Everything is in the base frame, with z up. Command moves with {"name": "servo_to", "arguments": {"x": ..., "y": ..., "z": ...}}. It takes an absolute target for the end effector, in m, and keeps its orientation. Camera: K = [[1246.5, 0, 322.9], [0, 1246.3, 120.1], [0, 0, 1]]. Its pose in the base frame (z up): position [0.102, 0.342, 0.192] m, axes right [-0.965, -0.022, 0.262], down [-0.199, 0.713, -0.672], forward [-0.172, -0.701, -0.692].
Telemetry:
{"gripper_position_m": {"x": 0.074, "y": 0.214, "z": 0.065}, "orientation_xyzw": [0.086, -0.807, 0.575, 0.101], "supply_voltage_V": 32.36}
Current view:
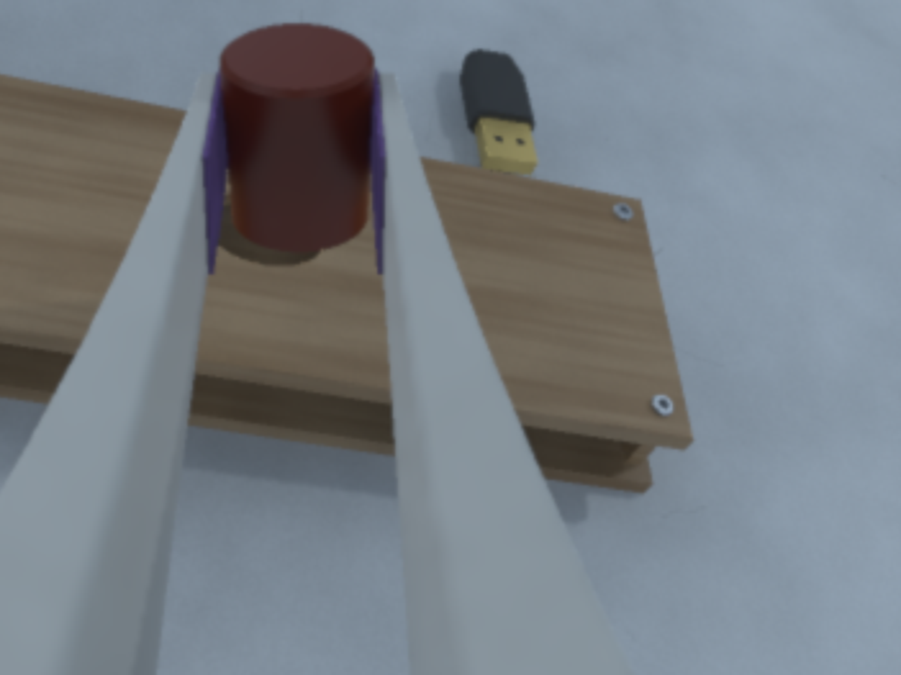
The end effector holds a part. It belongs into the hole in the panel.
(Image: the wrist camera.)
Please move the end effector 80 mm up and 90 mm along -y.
{"name": "servo_to", "arguments": {"x": 0.074, "y": 0.124, "z": 0.145}}
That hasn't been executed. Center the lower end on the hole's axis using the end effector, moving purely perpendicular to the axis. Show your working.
Now at {"x": 0.074, "y": 0.214, "z": 0.065}
Move by {"x": 0.001, "y": -0.019, "z": 0.000}
x: 0.074 + 0.001 = 0.075
y: 0.214 - 0.019 = 0.195
z: 0.065 + 0.000 = 0.065
Final answer: {"name": "servo_to", "arguments": {"x": 0.075, "y": 0.195, "z": 0.065}}
